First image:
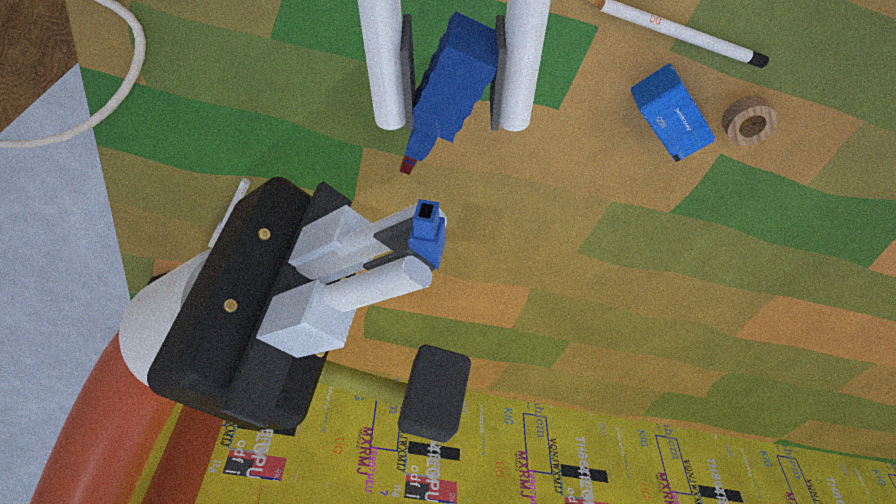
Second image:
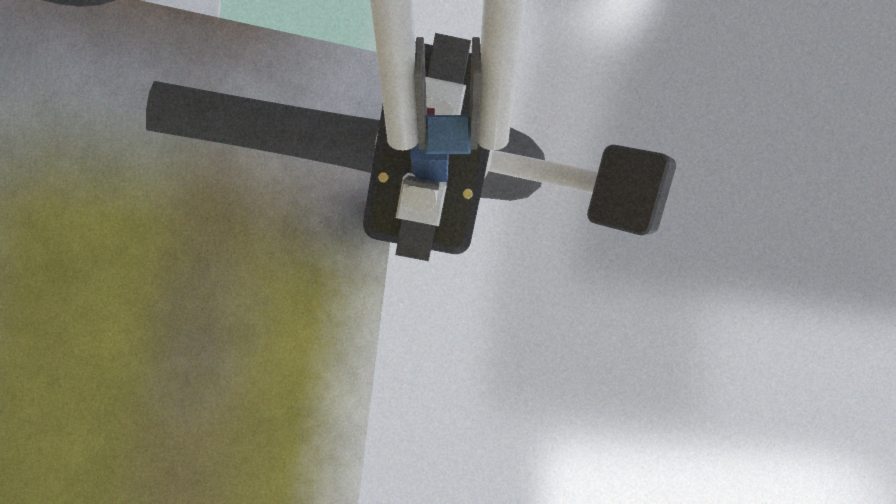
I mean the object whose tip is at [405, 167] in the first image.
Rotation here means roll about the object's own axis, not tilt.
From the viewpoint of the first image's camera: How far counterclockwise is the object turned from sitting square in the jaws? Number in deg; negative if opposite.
-10
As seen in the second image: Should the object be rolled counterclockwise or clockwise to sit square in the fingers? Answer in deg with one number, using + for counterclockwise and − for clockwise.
-10
